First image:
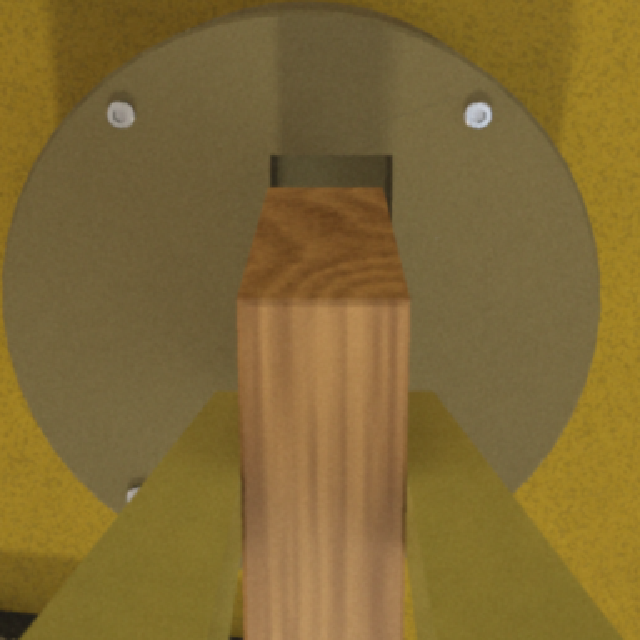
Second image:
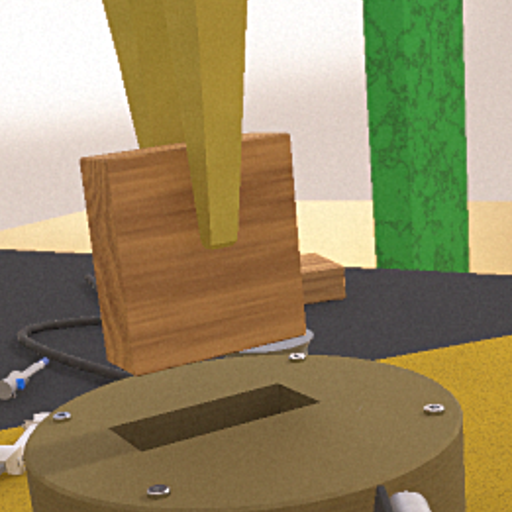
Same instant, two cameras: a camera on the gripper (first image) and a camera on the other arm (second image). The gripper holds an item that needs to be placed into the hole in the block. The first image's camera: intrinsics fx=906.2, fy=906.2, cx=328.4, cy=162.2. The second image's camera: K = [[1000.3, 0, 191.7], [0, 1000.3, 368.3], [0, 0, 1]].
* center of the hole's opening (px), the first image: [331, 292]
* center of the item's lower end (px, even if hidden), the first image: [325, 328]
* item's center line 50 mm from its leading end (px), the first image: [323, 473]
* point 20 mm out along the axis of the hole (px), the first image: [331, 330]
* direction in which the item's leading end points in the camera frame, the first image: [0.00, -0.21, 0.98]
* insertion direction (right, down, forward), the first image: [0.00, -0.21, 0.98]
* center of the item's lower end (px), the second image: [207, 348]
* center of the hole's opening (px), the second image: [215, 414]
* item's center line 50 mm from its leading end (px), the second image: [188, 174]
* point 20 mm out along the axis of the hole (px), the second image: [208, 350]
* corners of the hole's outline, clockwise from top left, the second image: [107, 427], [278, 383], [321, 402], [141, 451]
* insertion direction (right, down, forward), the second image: [0.11, 0.95, 0.29]
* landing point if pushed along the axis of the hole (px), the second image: [214, 416]
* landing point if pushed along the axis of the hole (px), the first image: [326, 289]
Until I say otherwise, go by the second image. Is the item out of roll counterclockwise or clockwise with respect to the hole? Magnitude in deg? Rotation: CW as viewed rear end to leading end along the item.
0.0 deg
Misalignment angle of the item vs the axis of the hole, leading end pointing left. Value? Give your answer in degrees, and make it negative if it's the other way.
-0.3
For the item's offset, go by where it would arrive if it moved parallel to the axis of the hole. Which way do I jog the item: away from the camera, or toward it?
away
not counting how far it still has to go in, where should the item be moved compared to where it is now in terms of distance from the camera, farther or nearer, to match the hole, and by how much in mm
farther, 1.2 mm
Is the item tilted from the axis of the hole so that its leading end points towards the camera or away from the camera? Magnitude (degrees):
towards, 0.1 deg
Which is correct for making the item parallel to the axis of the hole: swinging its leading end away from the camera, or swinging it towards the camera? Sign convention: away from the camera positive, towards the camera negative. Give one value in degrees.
0.1
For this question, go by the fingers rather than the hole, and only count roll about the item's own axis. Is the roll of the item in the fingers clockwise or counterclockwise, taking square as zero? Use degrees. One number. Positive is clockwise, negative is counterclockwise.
0.0
